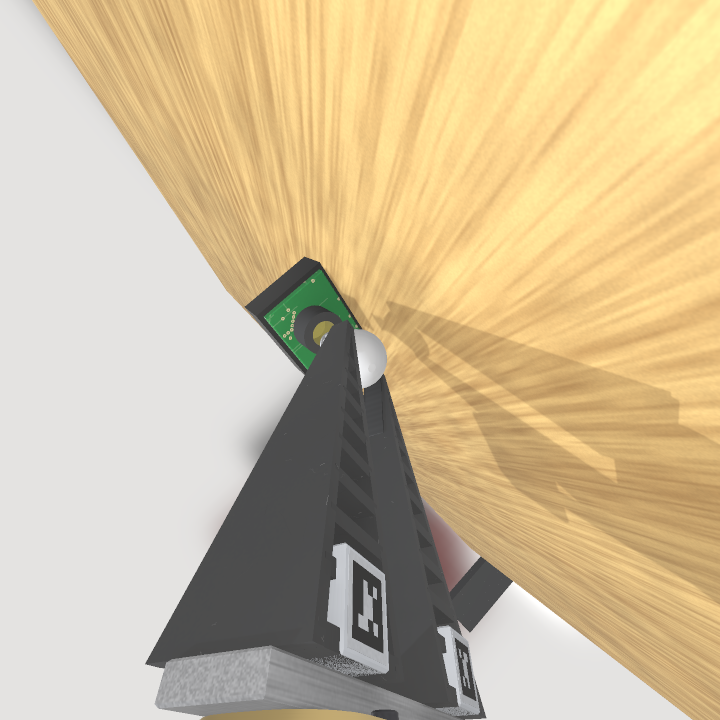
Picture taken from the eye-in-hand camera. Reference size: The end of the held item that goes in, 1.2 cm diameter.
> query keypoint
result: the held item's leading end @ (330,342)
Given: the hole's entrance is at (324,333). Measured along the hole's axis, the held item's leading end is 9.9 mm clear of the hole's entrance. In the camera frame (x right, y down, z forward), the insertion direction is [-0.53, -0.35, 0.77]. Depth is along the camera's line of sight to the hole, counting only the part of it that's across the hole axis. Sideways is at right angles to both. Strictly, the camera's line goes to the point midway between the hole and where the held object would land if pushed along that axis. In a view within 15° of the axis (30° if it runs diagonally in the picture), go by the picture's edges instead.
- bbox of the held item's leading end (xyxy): [319, 331, 341, 354]
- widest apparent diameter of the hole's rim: 26 px
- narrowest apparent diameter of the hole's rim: 22 px
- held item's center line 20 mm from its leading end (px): (349,354)
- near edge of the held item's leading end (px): (321,337)
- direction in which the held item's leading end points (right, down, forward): [-0.48, -0.29, 0.83]
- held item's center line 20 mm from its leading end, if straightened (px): (352,357)
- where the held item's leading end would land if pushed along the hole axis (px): (321,336)
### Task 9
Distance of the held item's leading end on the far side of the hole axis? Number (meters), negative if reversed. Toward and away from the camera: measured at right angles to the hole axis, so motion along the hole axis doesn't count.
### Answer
-0.001
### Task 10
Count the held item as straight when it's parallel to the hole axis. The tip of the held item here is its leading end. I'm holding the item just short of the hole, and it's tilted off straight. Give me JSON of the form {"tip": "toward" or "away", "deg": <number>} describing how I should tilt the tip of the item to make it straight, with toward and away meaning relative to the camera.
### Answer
{"tip": "toward", "deg": 6}
